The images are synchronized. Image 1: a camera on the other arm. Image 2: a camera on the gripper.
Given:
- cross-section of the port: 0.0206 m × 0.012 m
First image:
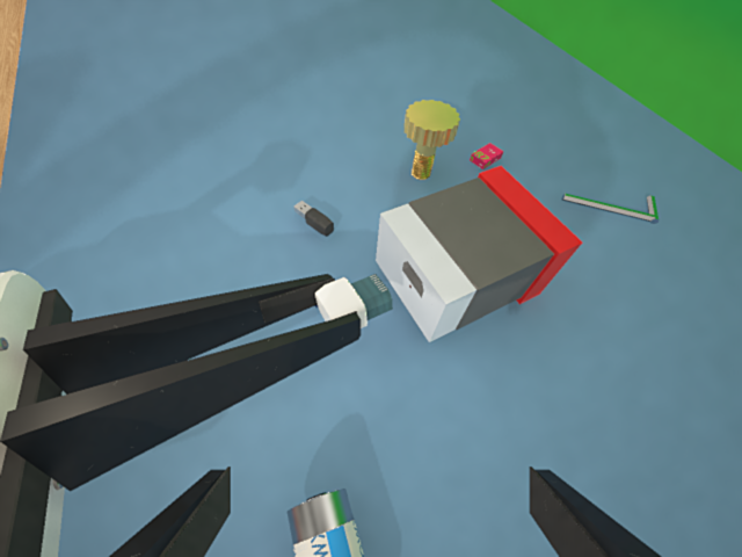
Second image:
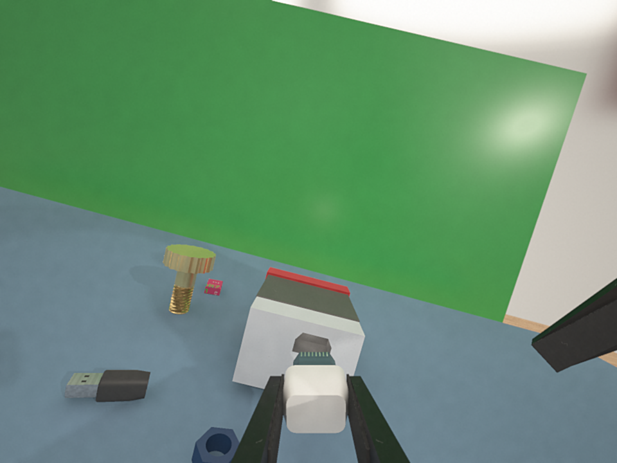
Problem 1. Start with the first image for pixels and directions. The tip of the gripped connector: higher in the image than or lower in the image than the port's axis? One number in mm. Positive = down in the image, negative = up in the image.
-0.6
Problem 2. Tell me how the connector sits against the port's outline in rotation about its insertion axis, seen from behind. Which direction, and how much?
Counterclockwise, 15 degrees
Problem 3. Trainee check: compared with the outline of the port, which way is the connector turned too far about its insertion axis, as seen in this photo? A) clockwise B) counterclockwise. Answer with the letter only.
B
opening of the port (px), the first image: [413, 277]
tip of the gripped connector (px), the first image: [382, 289]
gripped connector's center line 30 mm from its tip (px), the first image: [329, 312]
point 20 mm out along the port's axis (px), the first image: [380, 291]
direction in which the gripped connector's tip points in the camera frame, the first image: [0.88, -0.36, 0.30]
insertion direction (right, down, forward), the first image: [0.88, -0.36, 0.30]
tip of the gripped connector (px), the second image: [314, 363]
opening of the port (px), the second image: [312, 345]
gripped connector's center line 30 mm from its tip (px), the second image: [315, 409]
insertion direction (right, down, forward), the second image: [0.00, -0.09, 1.00]
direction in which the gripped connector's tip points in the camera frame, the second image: [0.00, -0.09, 1.00]
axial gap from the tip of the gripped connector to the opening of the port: 18.5 mm
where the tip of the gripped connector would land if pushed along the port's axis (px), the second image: [313, 343]
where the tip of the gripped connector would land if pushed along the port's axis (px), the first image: [413, 276]
